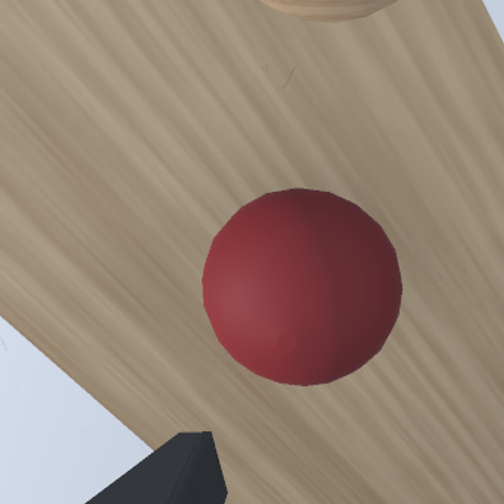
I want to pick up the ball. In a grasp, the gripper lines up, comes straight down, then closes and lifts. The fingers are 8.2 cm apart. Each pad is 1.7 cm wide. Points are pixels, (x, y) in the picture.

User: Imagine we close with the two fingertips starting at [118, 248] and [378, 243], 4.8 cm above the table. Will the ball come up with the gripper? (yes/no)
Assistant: no
